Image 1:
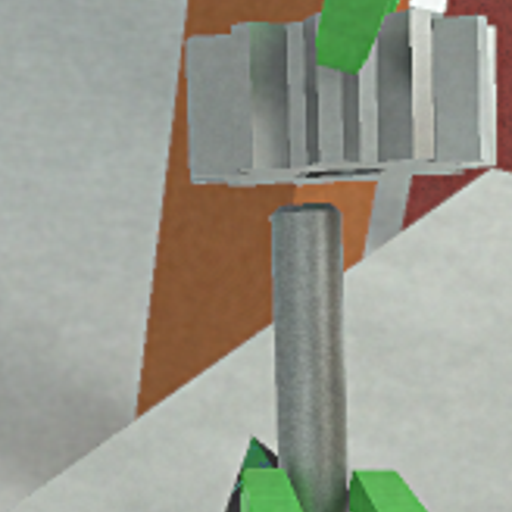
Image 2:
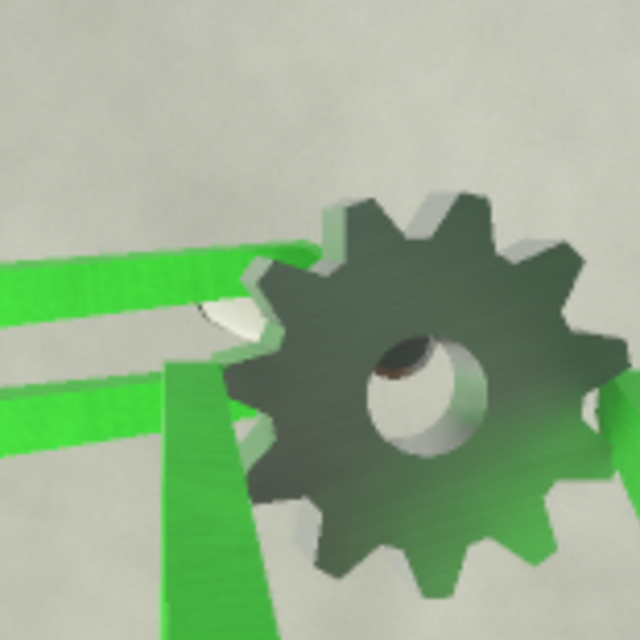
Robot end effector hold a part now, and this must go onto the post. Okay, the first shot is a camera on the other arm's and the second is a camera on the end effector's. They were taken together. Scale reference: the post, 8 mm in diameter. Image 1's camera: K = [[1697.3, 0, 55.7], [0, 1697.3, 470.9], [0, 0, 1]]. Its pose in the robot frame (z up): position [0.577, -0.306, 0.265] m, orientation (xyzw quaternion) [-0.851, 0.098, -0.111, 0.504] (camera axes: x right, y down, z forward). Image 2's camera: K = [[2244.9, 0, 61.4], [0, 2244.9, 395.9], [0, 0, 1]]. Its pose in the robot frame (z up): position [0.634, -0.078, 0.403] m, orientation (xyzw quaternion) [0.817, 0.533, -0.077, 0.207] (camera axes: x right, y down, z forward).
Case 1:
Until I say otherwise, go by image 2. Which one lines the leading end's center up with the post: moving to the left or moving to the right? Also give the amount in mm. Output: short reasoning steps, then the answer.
Leading end at (398, 381), post at (396, 336)
Gap along the axis ≈ 3.4 mm
Pushed straight on, it lands at (390, 379)
Its miss has a component of 5.2 px to the left
Scale that way ≈ 10.77 px/mm
Offset = 5.2 / 10.77 = 0.5 mm
Final answer: 0.5 mm right
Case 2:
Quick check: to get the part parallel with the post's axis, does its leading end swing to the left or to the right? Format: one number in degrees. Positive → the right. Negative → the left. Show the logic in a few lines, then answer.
Leading end at (398, 381)
10 mm back along its center line: (417, 390)
If it were straight, that would be at (420, 390)
The difference has a component of 3.4 px to the left
At about 11.49 px/mm, that's 3.4 / 11.49 = 0.3 mm
Its tail end leans asin(0.3 / 10) = 2° that way, so its leading end points to the right
Final answer: -2
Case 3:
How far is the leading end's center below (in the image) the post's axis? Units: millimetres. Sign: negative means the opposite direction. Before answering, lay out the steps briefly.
Leading end at (398, 381), post at (396, 336)
Gap along the axis ≈ 3.4 mm
Pushed straight on, it lands at (390, 379)
Its miss has a component of 42.5 px toward the bottom of the picture
Scale that way ≈ 10.82 px/mm
Offset = 42.5 / 10.82 = 3.9 mm
Final answer: 3.9
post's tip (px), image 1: (305, 205)
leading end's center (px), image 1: (340, 173)
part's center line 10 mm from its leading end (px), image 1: (337, 83)
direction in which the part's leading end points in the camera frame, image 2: [-0.01, -0.08, 1.00]
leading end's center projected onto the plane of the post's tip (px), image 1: (340, 203)
